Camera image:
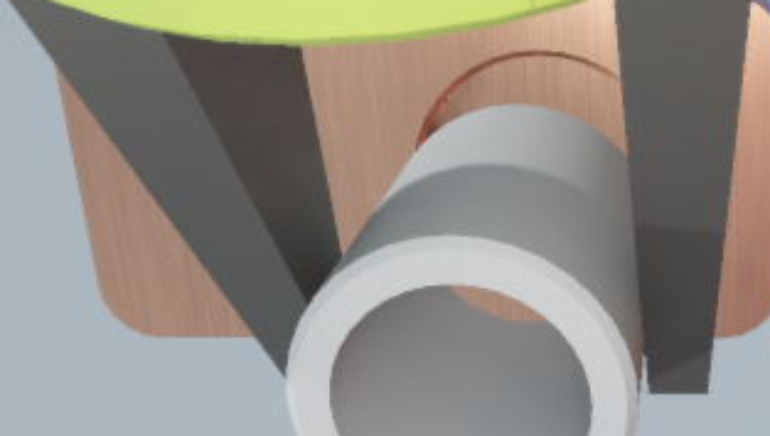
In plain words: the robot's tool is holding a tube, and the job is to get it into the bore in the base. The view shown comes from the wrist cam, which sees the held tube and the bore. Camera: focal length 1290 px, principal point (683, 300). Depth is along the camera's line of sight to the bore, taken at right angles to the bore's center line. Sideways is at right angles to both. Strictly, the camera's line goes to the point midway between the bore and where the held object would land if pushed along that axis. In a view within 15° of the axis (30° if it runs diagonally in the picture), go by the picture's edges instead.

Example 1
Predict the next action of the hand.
It's lined up and straight, so push it straight in.
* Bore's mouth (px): (544, 180)
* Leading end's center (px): (523, 232)
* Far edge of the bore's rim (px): (503, 286)
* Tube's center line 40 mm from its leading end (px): (475, 366)
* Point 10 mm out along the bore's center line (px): (535, 201)
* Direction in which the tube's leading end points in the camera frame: [0.01, -0.40, 0.92]
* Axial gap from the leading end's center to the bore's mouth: 23.2 mm
